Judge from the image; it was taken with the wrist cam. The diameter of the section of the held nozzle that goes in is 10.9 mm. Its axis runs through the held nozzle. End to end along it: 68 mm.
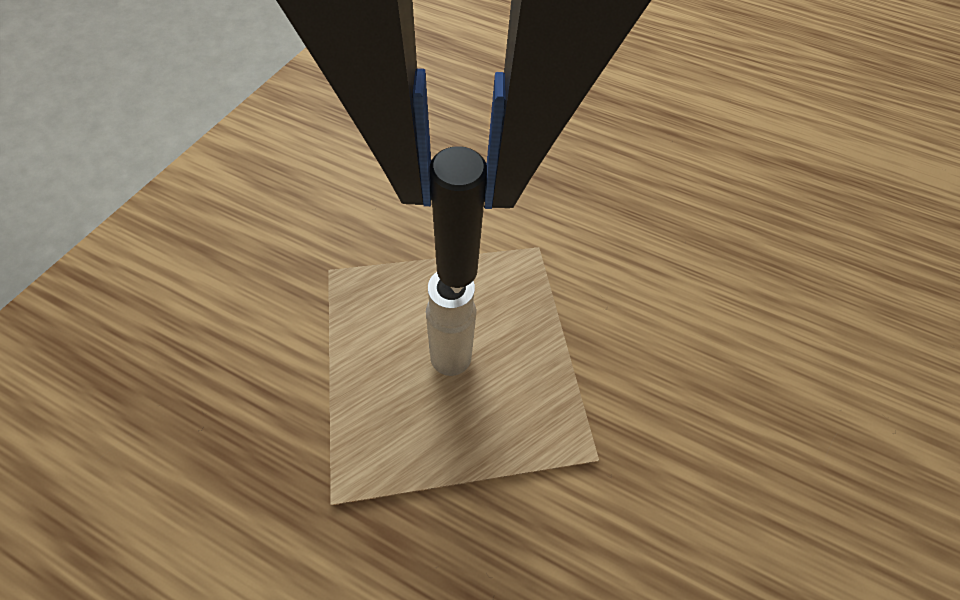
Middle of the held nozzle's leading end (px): (456, 290)
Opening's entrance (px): (451, 287)
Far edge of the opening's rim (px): (451, 274)
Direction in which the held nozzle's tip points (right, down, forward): [-0.03, 0.43, 0.90]
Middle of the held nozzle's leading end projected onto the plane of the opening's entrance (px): (456, 293)
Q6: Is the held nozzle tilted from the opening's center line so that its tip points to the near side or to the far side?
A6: Far side
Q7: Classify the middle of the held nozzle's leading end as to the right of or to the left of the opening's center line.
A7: Right
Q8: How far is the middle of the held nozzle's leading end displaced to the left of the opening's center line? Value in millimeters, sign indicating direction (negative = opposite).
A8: -2.2
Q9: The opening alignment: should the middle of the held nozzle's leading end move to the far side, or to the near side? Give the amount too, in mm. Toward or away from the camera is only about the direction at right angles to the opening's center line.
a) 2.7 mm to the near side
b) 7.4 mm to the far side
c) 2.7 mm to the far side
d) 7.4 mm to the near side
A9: c
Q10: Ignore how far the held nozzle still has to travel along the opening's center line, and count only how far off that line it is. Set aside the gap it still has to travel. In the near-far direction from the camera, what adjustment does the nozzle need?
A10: Move it farther from the camera.
